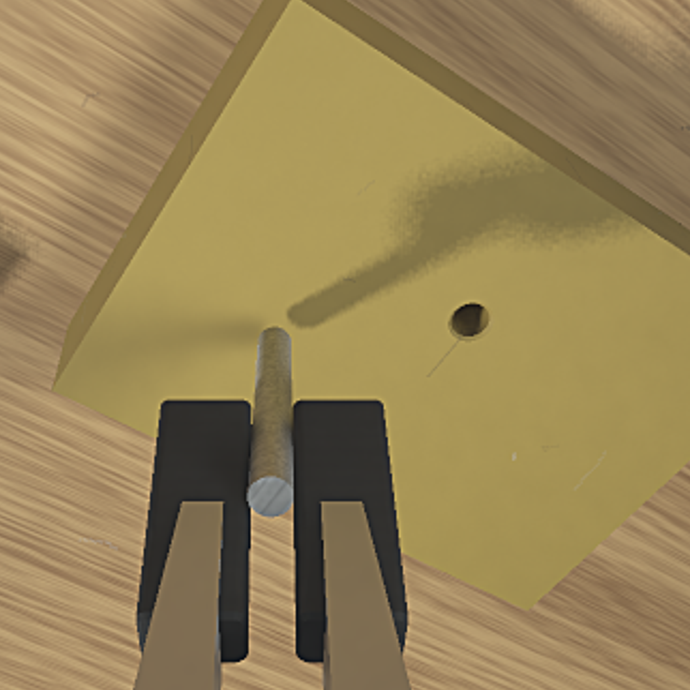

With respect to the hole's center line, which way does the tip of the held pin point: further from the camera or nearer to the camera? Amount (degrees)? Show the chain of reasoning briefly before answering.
If it were straight, the held pin would be seen about 32° from end-on
It's seen about 21° from end-on
Its back end leans 32 - 21 = 11° nearer to the camera, so its tip points further from the camera
=> Further, 11°
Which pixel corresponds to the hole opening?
x=471, y=321
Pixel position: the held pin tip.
x=274, y=342
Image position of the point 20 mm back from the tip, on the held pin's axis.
x=272, y=406
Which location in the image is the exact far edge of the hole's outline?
x=473, y=337
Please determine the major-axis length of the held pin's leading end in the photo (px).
33 px
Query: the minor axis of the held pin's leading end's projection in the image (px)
31 px
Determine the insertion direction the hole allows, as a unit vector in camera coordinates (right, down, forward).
[-0.03, -0.57, 0.82]
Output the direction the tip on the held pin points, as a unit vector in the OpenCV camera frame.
[0.01, -0.41, 0.91]
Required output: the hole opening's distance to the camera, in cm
13.9 cm
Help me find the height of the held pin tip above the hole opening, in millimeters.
4.0 mm
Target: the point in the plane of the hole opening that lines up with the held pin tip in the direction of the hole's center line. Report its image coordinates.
x=273, y=326
